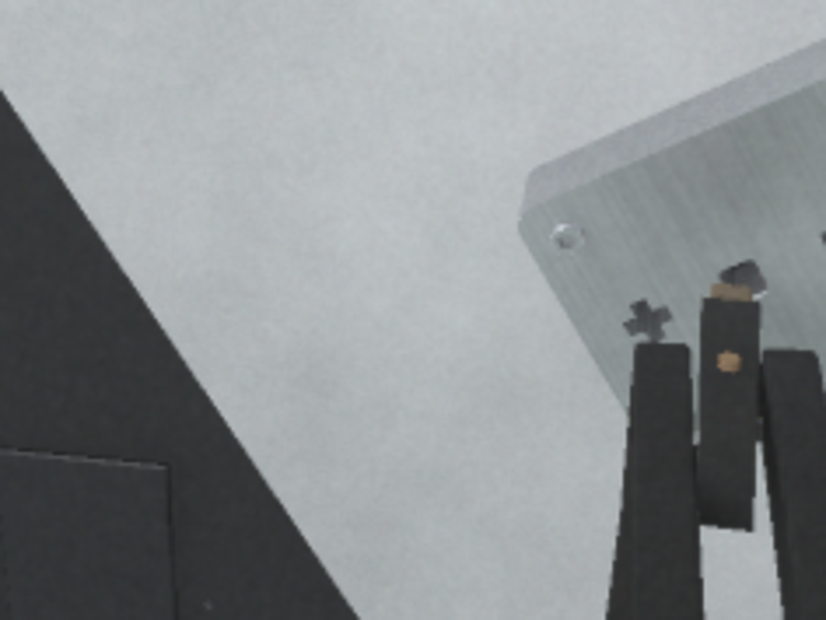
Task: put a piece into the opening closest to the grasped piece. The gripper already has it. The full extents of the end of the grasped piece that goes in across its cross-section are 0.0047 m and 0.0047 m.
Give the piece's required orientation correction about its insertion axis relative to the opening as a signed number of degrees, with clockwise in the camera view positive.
-28.0°
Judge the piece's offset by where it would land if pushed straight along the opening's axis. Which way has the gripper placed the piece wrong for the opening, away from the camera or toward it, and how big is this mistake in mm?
Toward the camera, 3.8 mm.
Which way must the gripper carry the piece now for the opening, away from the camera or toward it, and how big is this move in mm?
Away from the camera, 3.8 mm.
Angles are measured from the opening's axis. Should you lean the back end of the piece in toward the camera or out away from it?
away
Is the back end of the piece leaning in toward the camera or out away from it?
toward
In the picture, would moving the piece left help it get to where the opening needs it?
No
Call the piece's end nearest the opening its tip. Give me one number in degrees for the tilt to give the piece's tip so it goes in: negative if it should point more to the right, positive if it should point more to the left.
+3.6°
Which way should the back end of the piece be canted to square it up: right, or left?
It should be canted right.
